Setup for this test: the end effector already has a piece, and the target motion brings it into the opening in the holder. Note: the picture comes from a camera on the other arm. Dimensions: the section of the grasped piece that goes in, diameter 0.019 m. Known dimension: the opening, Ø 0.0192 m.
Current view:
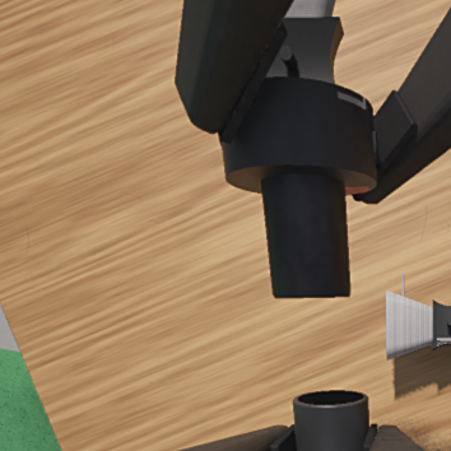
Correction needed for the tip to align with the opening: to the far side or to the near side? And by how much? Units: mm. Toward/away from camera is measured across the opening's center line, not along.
far side, 12 mm

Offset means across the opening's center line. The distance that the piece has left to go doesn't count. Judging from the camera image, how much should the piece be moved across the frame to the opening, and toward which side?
3 mm toward the right
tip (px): (312, 297)
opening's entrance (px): (330, 397)
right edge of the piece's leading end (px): (349, 297)
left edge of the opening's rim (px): (297, 398)
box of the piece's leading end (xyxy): [275, 297, 349, 298]
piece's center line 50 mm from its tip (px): (293, 53)
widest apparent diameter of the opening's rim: 67 px
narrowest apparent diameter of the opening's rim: 14 px
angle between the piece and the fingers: 52 degrees
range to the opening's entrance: 13.8 cm
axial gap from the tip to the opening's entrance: 28 mm
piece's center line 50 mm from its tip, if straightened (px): (295, 52)
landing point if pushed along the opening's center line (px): (320, 407)
